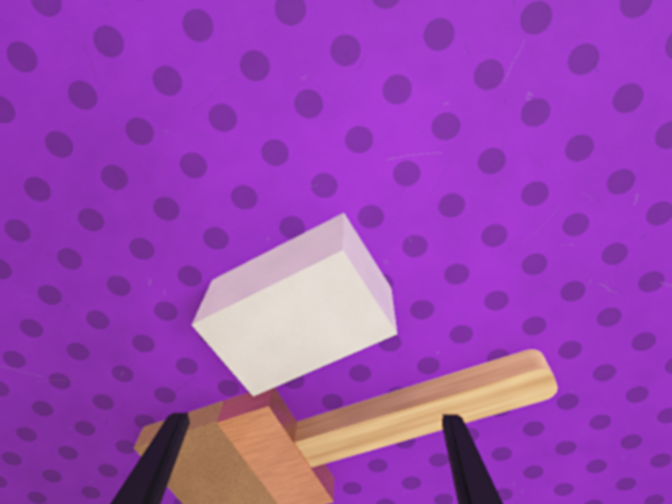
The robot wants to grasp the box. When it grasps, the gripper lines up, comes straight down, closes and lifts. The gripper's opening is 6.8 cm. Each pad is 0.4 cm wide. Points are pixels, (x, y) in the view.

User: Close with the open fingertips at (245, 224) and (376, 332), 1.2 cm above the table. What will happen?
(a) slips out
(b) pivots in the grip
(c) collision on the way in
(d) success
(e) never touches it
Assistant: d
